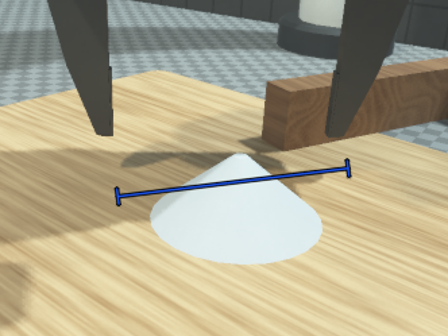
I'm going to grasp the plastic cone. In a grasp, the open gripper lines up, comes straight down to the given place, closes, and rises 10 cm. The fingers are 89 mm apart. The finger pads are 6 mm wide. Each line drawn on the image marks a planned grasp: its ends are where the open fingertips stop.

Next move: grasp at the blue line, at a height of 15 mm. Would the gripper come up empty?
Yes.
